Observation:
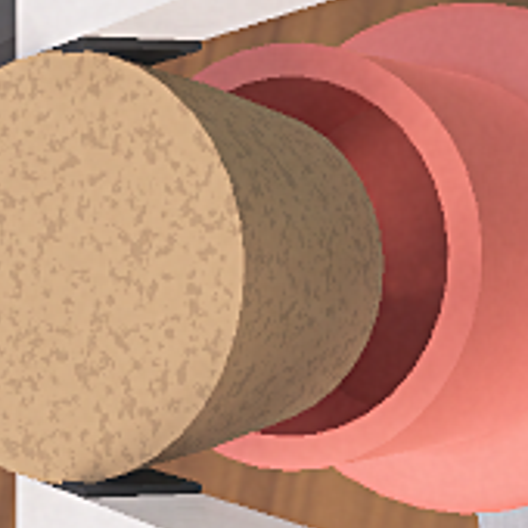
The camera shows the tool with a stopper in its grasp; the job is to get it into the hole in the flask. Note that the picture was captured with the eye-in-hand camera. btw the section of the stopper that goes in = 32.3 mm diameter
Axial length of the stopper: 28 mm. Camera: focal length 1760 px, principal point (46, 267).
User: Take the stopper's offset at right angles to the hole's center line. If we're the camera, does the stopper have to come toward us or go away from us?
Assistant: toward us
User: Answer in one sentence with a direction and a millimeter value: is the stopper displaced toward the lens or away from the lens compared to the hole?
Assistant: It is displaced 2.4 mm away from the lens.
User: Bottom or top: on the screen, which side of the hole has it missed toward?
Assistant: bottom
